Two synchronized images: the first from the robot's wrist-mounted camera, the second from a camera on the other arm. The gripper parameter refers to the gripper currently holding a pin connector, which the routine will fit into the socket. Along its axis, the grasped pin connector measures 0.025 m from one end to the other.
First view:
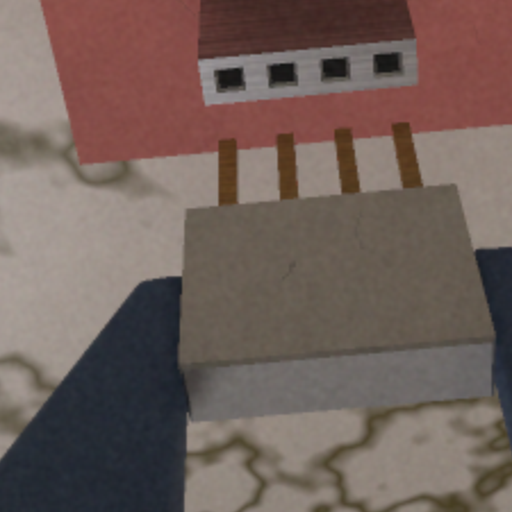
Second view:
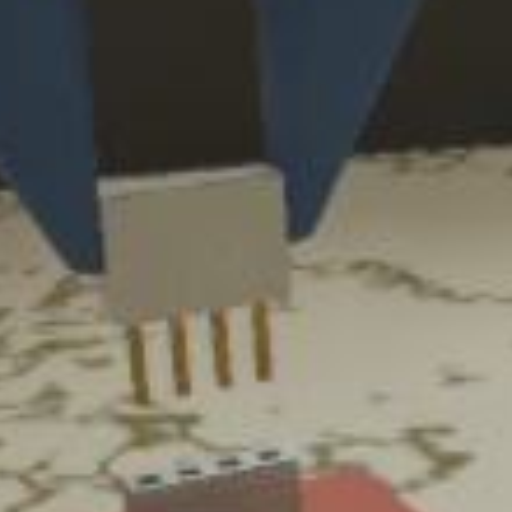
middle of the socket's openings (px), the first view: (308, 72)
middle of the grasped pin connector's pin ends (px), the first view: (314, 137)
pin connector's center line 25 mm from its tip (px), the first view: (339, 381)
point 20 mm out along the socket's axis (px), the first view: (324, 226)
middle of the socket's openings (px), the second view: (209, 467)
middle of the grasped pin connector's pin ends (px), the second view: (203, 390)
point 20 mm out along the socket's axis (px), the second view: (194, 305)
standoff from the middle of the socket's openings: 9.7 mm
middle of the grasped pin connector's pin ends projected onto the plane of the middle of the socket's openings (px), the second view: (211, 467)
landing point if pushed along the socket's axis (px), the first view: (307, 70)
